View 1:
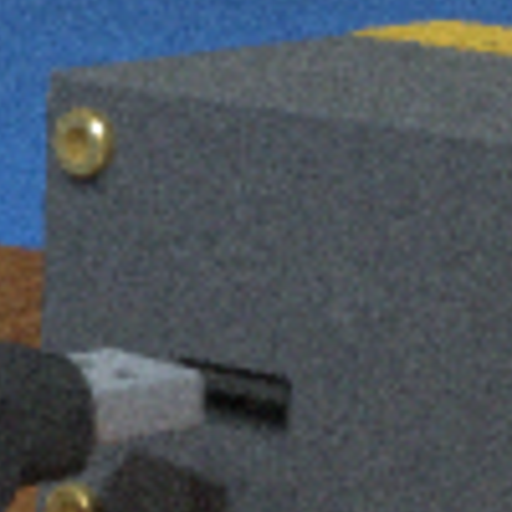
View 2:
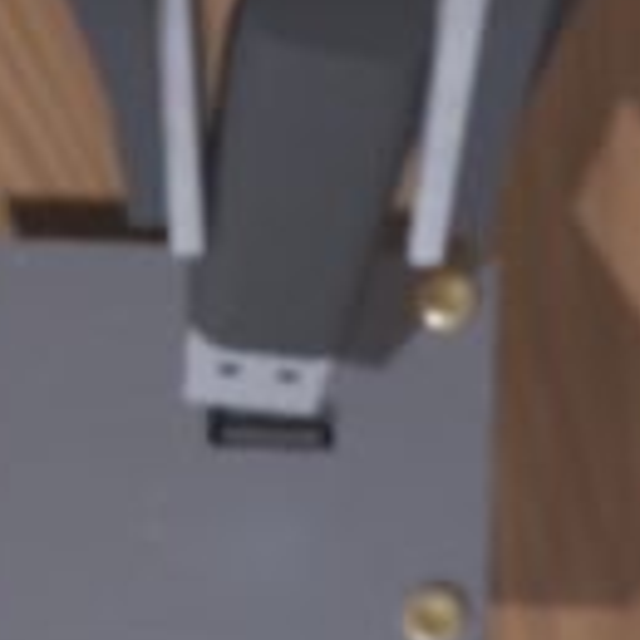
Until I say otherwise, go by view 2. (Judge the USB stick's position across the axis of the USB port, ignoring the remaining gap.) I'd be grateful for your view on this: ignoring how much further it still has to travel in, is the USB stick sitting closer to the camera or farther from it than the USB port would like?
closer
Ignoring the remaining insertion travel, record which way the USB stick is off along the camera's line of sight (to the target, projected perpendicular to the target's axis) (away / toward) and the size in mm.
Toward, 3 mm
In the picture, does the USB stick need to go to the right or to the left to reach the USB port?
It needs to go to the right.
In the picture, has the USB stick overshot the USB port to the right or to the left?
It has overshot to the left.
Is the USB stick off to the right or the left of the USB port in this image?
The left
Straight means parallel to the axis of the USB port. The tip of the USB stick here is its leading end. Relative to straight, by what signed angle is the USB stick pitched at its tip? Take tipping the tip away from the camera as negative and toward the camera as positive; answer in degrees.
+2°
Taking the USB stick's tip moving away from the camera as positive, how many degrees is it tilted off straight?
-2°
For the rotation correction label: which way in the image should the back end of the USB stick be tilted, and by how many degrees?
Left, 8°
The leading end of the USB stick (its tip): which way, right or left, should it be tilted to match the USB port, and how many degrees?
Right, 8°
